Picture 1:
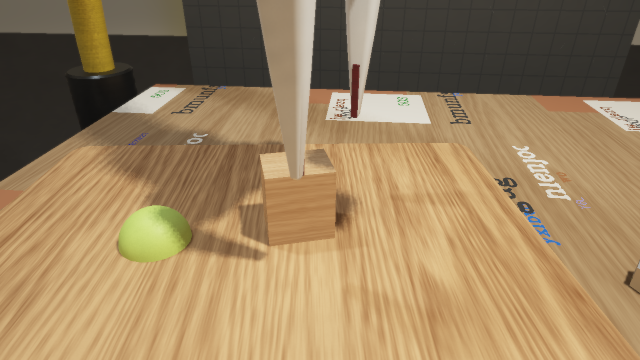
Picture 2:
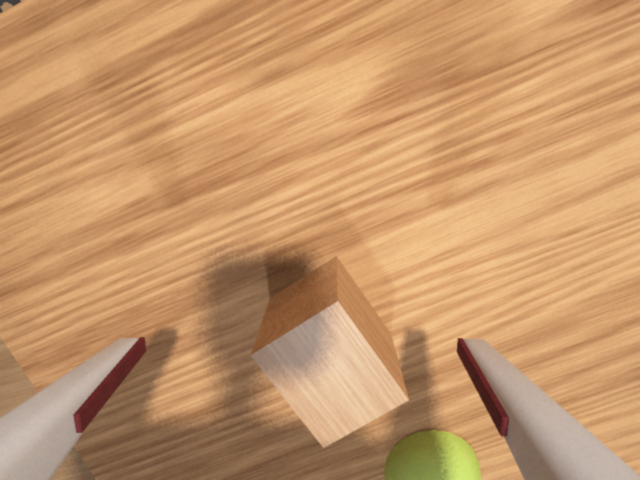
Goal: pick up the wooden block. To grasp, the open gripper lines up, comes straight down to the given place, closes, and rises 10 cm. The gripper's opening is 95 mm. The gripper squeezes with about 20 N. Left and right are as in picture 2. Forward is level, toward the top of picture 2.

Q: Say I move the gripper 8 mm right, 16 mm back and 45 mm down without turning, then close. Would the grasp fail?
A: No

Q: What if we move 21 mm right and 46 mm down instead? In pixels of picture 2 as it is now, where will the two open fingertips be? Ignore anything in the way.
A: (240, 290) and (479, 290)

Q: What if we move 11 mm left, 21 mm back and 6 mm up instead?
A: (111, 412) and (421, 415)

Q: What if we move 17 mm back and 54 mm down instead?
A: (198, 320) and (420, 320)
